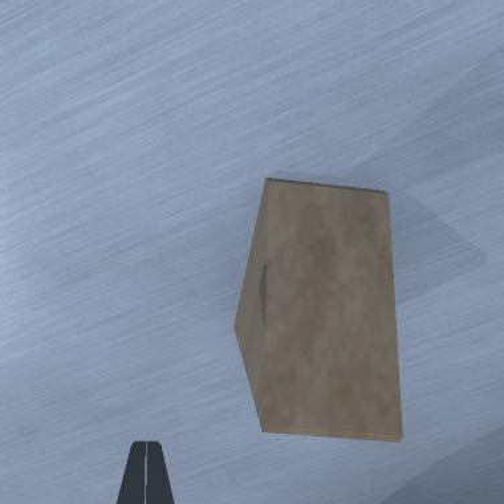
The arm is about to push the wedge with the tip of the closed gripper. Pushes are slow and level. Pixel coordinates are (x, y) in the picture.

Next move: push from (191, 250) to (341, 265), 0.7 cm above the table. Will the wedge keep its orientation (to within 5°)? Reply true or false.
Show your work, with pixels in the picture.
In the picture, it goes mostly right.
The center of mass is at (313, 310). Projected to the push's height, it's at (305, 296).
The push's line passes above the center of mass.
Pushing right, above the center of mass, turns it clockwise.
Answer: false
